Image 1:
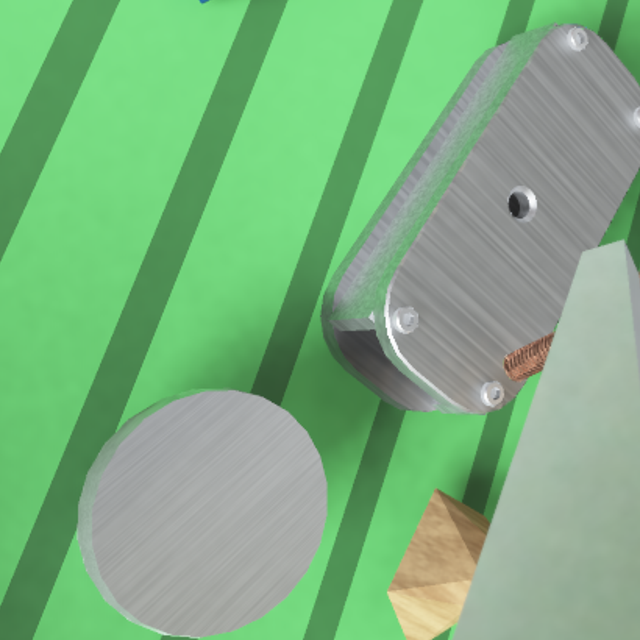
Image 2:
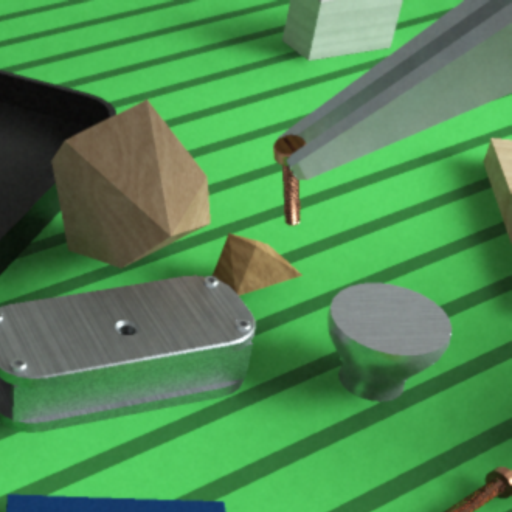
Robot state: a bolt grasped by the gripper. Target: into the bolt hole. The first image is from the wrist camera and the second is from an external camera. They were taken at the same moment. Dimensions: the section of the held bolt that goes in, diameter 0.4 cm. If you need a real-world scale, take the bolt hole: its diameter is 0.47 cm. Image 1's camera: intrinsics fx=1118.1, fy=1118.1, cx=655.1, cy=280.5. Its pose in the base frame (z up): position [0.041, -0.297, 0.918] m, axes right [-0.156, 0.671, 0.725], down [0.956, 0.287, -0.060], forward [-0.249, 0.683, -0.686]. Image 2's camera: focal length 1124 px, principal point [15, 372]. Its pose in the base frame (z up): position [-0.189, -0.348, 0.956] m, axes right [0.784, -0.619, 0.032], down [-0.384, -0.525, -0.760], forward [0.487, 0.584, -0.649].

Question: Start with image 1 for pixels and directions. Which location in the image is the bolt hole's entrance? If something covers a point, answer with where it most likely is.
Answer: [522, 204]
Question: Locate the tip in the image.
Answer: [513, 368]
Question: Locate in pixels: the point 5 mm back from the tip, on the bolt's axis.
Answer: [539, 355]
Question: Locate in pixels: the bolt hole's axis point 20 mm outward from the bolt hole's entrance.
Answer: [603, 190]
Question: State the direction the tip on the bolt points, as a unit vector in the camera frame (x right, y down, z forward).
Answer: [-0.73, 0.37, 0.58]
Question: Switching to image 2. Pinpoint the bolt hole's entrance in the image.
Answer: [127, 327]
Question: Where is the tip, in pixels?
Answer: [292, 220]
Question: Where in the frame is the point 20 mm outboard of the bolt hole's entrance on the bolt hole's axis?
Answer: [134, 266]
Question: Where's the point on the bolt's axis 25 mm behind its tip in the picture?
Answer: [289, 146]
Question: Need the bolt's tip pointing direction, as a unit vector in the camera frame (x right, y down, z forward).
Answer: [0.22, 0.59, 0.78]
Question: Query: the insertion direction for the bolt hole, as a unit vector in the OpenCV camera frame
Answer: [-0.03, 0.76, 0.65]
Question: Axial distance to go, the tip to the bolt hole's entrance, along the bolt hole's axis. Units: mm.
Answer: 31.7 mm
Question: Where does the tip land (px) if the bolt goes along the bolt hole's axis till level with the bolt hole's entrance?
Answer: [270, 320]
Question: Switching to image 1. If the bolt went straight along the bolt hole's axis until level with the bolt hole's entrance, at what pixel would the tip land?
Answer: [379, 369]
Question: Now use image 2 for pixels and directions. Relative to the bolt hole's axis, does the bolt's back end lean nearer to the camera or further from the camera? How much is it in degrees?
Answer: nearer, 15 degrees
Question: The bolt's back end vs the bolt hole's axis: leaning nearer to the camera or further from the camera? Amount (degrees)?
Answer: nearer, 15 degrees
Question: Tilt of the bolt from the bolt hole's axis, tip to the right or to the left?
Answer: right
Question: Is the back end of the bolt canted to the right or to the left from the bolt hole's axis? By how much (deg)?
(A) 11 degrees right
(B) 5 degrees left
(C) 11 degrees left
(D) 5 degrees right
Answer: C
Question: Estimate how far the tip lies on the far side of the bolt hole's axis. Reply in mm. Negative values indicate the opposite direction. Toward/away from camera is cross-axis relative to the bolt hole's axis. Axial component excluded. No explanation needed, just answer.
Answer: 13.7
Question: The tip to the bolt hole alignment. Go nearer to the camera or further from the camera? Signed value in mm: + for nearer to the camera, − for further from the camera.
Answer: 13.7
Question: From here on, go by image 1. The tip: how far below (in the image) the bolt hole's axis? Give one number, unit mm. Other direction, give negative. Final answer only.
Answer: 24.1
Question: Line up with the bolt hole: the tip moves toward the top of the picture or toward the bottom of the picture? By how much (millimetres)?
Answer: up, 24.1 mm
